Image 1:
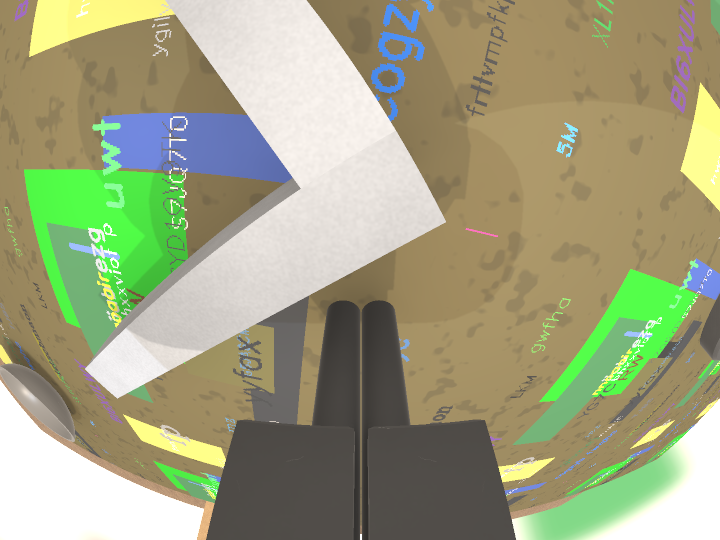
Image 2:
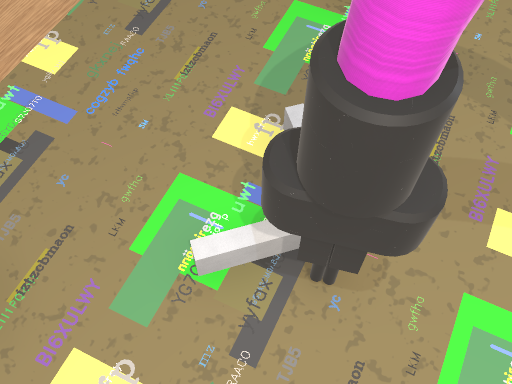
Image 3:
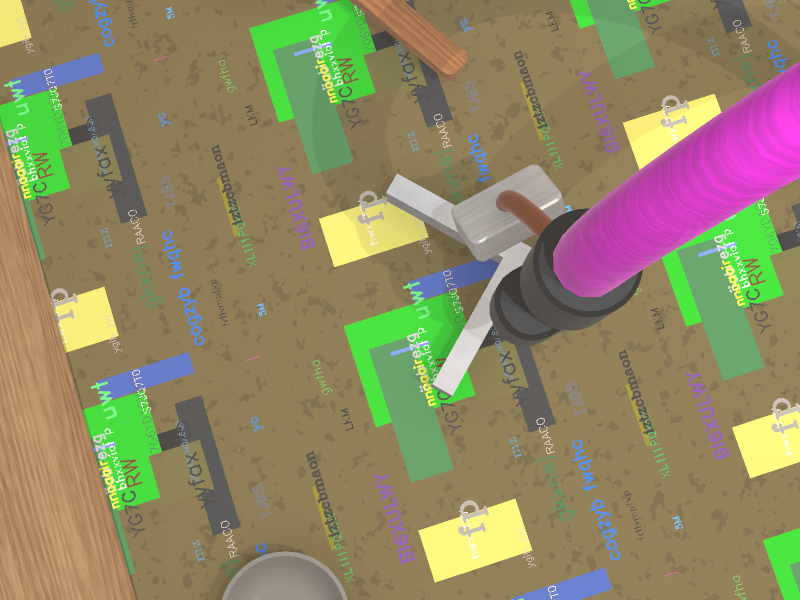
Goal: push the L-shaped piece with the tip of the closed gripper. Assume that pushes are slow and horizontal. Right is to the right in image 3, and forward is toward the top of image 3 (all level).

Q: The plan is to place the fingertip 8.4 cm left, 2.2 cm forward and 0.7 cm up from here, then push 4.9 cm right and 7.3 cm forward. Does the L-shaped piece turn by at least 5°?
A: Yes.
